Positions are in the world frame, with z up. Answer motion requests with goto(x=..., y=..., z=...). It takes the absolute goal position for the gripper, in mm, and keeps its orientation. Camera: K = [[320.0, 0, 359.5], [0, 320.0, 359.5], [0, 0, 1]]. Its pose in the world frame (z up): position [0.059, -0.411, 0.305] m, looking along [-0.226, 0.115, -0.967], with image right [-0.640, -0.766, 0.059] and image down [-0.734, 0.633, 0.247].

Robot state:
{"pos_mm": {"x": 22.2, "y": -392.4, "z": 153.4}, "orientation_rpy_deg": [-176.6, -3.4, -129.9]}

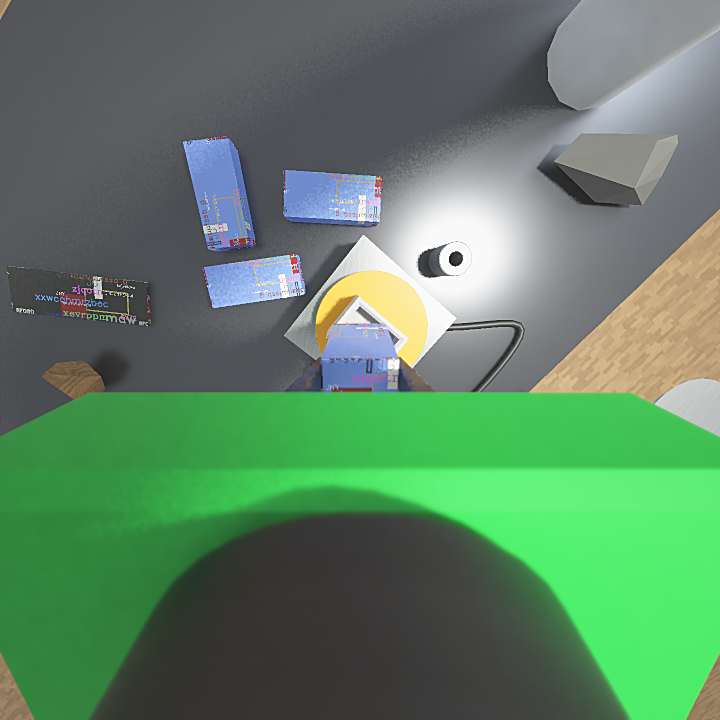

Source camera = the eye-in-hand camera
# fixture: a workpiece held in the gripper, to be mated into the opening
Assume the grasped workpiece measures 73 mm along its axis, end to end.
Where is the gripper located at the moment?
{"x": 22.2, "y": -392.4, "z": 153.4}
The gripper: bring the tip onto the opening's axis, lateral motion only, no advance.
goto(x=19.6, y=-397.1, z=153.4)
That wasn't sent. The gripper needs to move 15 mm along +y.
goto(x=22.2, y=-377.4, z=153.4)
